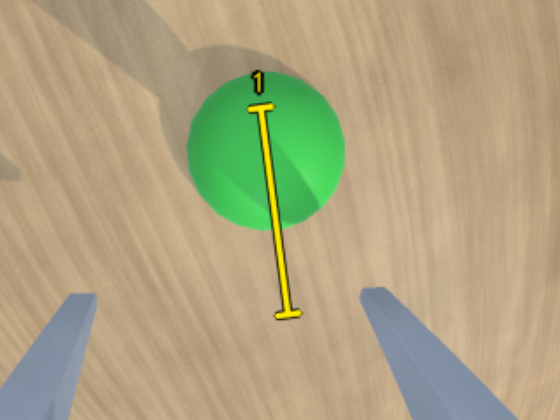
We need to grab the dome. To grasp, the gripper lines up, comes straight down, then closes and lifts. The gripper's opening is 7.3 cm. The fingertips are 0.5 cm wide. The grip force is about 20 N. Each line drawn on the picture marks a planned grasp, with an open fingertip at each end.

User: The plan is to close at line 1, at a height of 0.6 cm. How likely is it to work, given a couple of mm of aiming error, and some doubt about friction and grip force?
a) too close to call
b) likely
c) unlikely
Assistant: c
